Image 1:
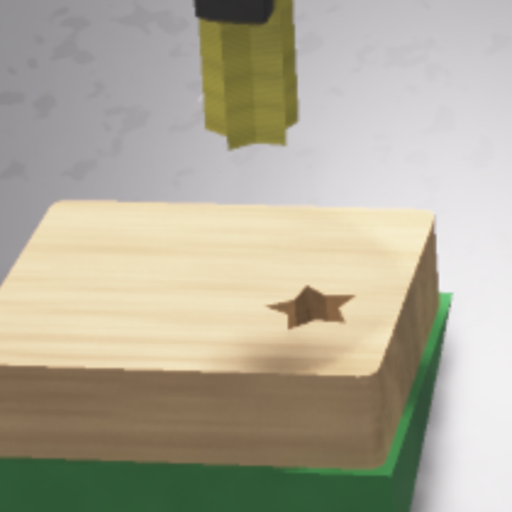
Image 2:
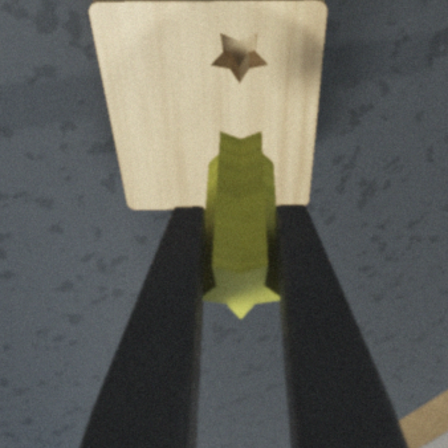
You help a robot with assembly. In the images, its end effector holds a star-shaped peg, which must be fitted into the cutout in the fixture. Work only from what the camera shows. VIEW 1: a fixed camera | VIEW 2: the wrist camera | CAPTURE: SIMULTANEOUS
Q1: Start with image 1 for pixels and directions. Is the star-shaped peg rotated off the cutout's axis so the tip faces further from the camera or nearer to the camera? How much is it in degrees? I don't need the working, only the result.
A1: 0 degrees
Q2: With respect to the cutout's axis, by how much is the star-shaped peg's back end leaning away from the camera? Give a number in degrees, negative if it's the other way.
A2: 0
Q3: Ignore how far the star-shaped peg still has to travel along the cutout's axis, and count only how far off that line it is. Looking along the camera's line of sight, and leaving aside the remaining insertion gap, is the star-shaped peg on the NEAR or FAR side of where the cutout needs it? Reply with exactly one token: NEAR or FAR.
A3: FAR
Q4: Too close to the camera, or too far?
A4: Too far.
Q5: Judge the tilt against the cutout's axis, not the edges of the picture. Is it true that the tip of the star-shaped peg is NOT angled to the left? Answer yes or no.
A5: no
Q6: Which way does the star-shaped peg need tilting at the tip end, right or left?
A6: Right
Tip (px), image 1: (253, 131)
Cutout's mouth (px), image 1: (312, 307)
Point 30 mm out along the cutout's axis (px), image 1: (298, 139)
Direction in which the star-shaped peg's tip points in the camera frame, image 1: [0.00, 0.91, 0.42]
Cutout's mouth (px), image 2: (239, 56)
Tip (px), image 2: (241, 154)
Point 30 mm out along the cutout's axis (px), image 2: (240, 125)
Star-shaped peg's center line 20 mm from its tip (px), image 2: (240, 214)
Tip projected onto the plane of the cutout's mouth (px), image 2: (239, 80)
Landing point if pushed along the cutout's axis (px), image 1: (269, 306)
